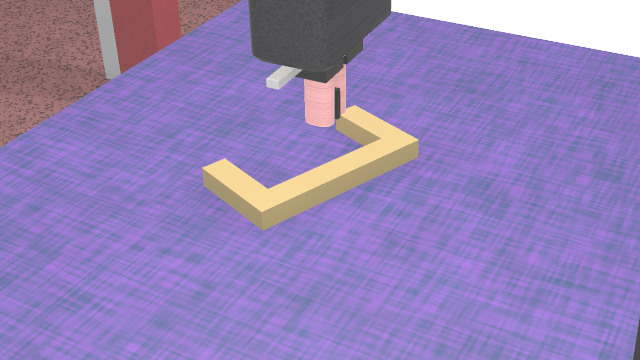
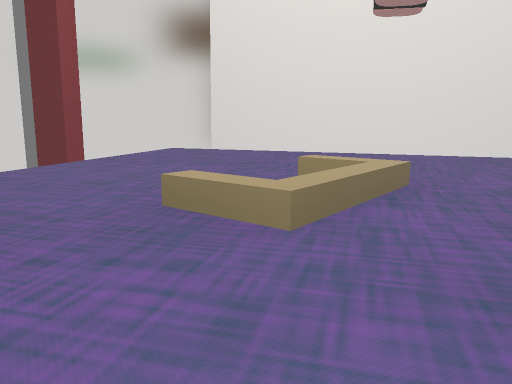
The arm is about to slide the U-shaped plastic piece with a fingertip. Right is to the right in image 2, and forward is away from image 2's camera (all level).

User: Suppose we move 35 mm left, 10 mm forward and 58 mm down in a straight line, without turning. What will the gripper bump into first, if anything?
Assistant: Nothing
